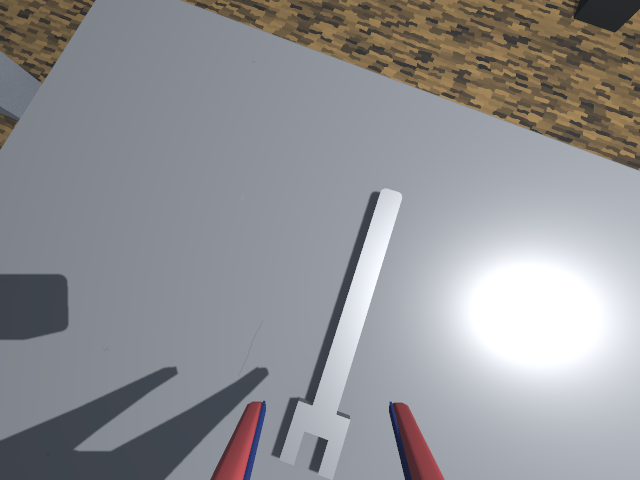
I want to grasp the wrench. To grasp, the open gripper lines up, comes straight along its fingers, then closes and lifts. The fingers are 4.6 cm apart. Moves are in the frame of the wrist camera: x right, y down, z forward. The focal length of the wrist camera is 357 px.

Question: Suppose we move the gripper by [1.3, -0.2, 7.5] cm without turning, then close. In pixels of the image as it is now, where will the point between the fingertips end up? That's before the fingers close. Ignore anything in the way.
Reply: [347, 343]

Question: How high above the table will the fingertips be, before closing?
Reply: 1.8 cm

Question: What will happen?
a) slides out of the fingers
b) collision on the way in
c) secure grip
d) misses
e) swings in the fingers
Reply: d

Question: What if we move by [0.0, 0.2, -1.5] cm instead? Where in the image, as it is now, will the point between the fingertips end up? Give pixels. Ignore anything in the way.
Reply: [328, 431]

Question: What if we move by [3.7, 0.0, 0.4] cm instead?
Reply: [424, 401]

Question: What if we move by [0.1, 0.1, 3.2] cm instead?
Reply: [328, 375]

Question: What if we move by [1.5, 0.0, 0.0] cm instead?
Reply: [366, 406]

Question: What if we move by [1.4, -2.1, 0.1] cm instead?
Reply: [363, 349]
